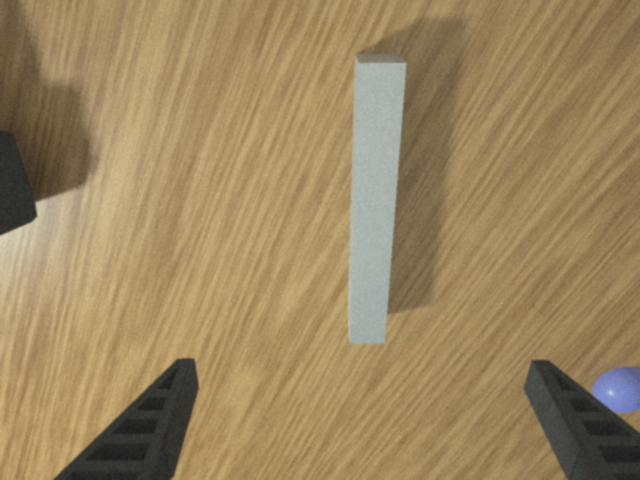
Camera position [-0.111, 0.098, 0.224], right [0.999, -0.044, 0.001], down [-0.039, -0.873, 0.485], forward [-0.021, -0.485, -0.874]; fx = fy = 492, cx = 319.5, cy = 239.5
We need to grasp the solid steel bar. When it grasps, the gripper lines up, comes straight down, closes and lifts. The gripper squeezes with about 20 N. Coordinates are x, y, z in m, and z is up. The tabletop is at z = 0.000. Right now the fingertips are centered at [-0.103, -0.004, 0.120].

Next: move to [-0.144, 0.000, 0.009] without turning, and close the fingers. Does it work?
No.

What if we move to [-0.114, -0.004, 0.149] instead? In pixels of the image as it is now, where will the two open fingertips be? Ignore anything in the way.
[124, 467] and [525, 468]

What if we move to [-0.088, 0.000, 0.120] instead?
[249, 361] and [584, 363]
